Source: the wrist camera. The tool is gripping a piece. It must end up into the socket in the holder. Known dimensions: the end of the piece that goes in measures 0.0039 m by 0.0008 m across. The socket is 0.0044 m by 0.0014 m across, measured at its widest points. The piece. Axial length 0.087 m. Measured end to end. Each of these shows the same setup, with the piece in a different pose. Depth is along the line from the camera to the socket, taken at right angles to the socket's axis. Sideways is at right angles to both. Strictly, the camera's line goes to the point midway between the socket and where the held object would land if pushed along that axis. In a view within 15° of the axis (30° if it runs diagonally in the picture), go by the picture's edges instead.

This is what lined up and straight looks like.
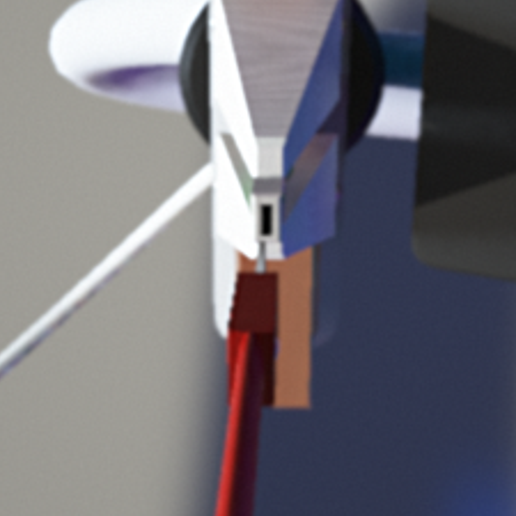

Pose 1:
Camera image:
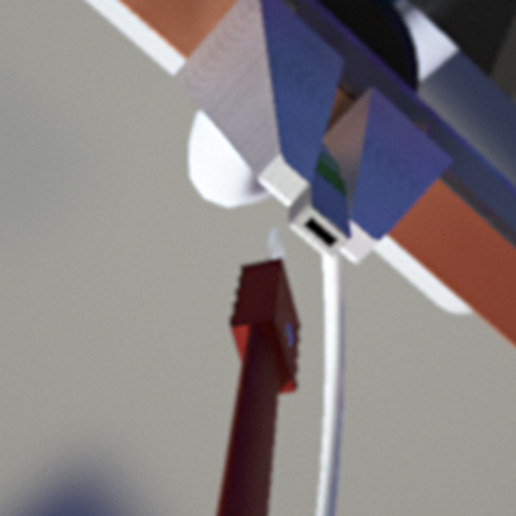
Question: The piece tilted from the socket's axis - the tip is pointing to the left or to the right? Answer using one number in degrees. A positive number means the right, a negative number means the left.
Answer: 1
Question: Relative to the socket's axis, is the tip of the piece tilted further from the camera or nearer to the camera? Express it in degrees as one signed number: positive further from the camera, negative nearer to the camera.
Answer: -2
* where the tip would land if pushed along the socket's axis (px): (278, 226)

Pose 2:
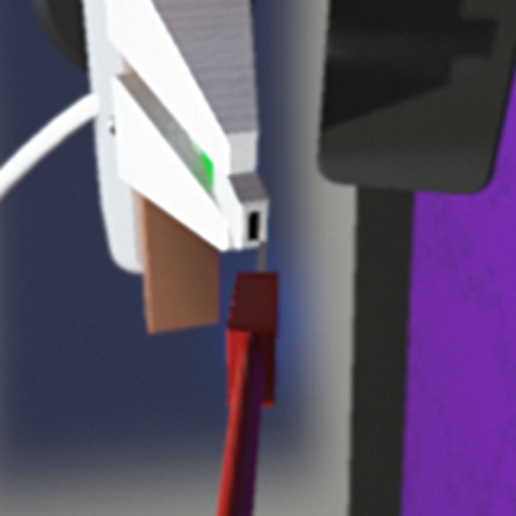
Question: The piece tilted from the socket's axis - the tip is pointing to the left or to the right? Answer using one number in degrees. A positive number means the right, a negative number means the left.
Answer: 11
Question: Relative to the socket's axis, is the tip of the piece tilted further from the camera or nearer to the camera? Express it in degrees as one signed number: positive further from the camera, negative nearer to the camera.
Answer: 19
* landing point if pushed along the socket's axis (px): (248, 222)

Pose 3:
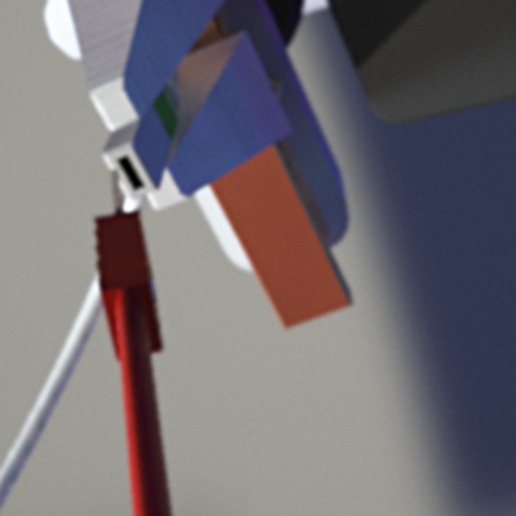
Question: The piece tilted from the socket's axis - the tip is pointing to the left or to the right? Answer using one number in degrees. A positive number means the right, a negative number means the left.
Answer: -12
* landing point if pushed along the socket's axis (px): (124, 162)

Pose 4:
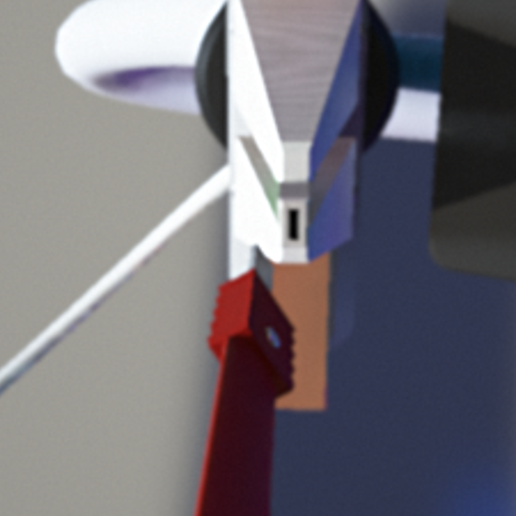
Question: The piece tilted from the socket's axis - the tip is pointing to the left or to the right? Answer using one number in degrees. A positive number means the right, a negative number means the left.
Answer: 0
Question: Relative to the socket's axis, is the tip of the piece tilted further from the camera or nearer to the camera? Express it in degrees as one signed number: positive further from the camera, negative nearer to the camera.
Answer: 0
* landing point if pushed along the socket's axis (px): (266, 218)

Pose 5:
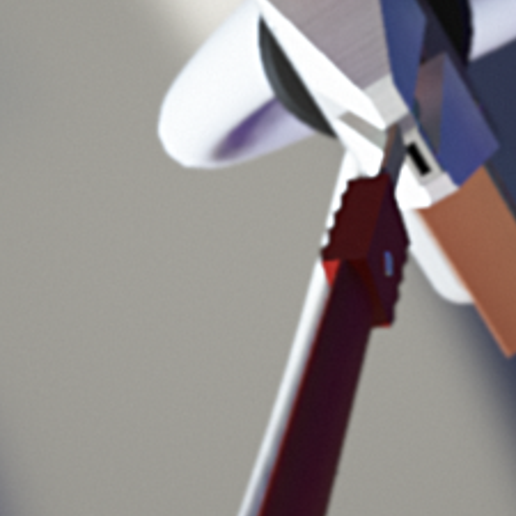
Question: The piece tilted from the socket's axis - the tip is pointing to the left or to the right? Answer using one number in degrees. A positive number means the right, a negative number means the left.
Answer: 19
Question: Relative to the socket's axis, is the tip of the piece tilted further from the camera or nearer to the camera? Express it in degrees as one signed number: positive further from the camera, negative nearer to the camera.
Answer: -9
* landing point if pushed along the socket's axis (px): (390, 113)

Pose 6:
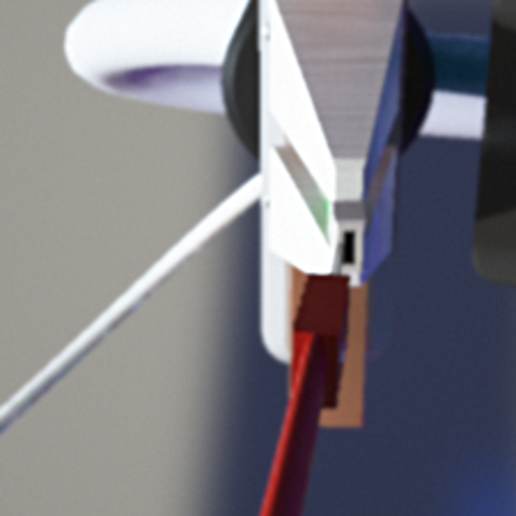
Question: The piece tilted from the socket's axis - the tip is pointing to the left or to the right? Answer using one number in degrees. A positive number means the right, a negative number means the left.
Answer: 7
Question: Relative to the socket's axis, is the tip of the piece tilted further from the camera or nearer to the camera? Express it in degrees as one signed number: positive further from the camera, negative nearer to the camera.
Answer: 1
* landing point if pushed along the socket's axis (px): (337, 239)

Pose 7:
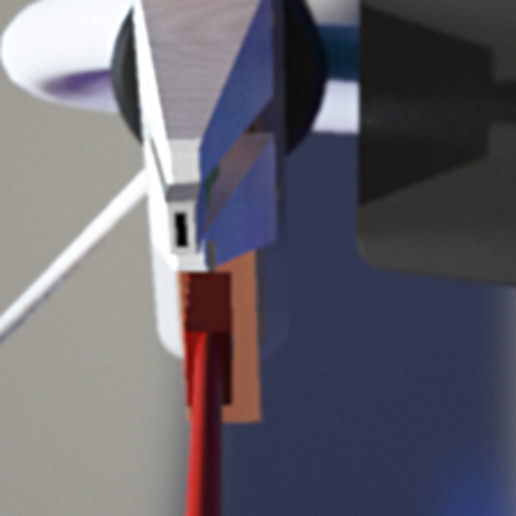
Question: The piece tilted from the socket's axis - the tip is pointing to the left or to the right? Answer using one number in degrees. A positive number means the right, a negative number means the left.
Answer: -3
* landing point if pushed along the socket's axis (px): (213, 246)
